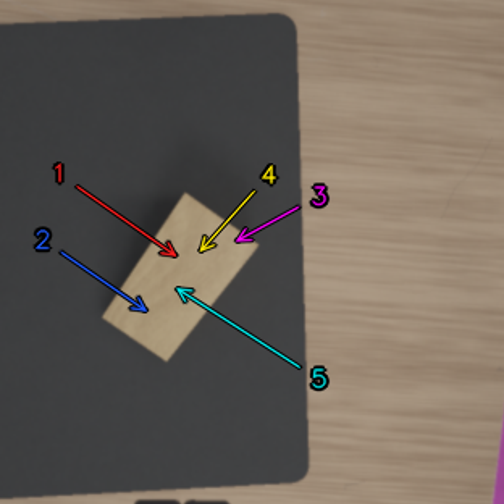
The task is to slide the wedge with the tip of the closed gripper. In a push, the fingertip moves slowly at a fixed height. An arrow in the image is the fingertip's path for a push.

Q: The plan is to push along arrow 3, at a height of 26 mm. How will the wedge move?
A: It slides along with almost no turn.
